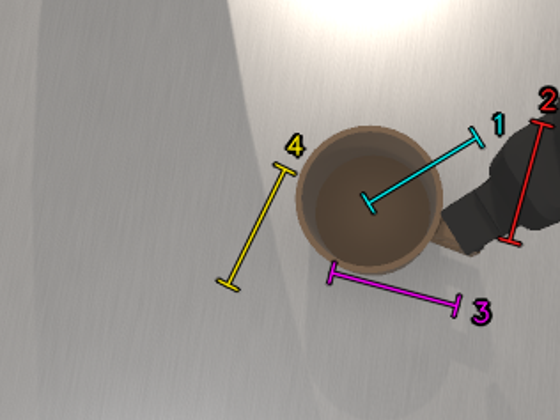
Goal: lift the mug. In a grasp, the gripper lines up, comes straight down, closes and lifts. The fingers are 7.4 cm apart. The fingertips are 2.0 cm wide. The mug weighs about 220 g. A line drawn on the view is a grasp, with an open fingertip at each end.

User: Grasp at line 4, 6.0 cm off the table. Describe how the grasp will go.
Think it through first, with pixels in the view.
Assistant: Open fingertips: (227, 285) and (284, 169)
Way in: clear.
Between the pads: nothing. They close 0.4 cm to the side of it.
Answer: The fingers miss it, and close on air.
